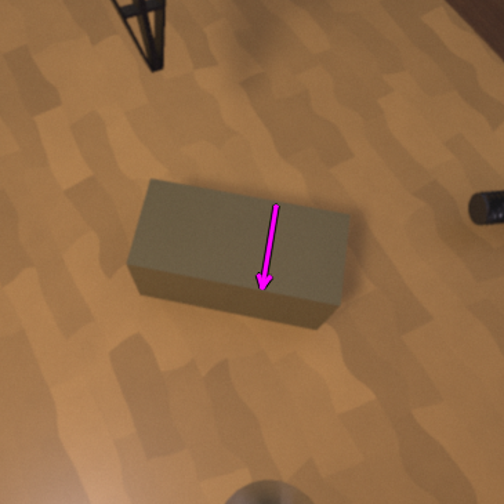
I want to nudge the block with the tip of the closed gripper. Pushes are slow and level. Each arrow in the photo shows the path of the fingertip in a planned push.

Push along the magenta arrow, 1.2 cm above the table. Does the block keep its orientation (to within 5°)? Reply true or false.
false
